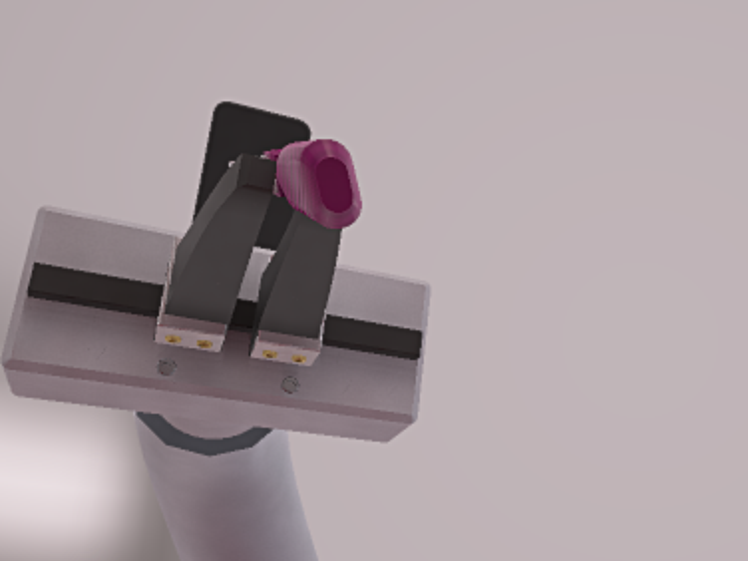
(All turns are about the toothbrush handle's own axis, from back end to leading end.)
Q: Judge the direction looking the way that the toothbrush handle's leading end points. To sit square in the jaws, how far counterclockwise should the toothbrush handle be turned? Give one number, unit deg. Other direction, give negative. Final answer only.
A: 24
